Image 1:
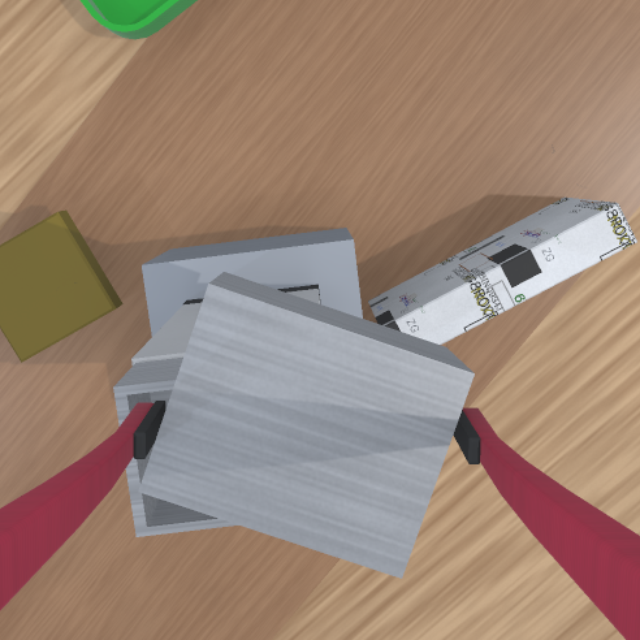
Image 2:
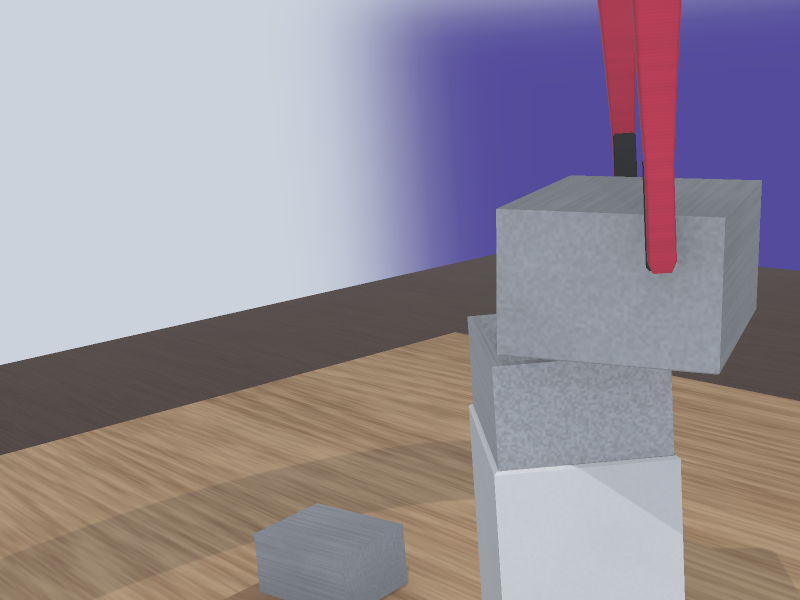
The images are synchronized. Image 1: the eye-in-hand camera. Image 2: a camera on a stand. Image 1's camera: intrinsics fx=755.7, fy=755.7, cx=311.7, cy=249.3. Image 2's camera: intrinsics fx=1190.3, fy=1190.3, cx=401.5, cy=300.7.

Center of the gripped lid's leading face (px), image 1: (305, 396)
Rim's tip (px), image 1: (226, 451)
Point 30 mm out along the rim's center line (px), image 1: (207, 511)
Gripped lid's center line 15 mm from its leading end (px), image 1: (306, 414)
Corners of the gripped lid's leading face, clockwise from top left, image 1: (224, 271), (446, 346), (385, 518), (165, 445)
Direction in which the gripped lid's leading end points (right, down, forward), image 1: [-0.01, -0.05, 1.00]
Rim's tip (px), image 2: (560, 332)
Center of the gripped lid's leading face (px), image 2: (634, 331)
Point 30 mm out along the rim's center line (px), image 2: (553, 192)
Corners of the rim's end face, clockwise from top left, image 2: (467, 316), (617, 303), (670, 351), (491, 366)
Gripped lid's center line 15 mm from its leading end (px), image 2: (636, 256)
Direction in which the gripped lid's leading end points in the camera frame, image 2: [0.02, 0.97, 0.22]
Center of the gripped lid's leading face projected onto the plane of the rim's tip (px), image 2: (635, 349)
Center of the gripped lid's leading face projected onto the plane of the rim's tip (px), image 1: (305, 391)
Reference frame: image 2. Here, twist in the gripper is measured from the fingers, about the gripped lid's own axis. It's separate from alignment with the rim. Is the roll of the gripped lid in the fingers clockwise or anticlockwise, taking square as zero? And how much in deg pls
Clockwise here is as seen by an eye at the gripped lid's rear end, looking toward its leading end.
18° clockwise
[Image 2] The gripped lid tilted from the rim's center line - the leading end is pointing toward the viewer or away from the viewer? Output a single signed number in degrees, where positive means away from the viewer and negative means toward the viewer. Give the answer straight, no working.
1
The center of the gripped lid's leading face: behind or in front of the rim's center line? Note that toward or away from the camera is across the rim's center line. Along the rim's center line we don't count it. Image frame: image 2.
In front
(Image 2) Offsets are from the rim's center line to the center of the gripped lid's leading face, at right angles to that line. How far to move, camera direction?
16.7 mm away from the camera.
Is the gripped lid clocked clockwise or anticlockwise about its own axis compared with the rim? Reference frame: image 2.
Clockwise
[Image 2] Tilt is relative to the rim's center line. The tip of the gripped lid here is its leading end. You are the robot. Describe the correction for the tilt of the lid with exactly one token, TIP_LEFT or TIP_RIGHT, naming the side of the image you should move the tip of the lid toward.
TIP_RIGHT
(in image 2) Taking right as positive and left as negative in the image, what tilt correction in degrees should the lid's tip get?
3°
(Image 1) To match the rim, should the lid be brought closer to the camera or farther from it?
Farther
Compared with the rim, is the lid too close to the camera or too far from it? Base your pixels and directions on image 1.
Too close
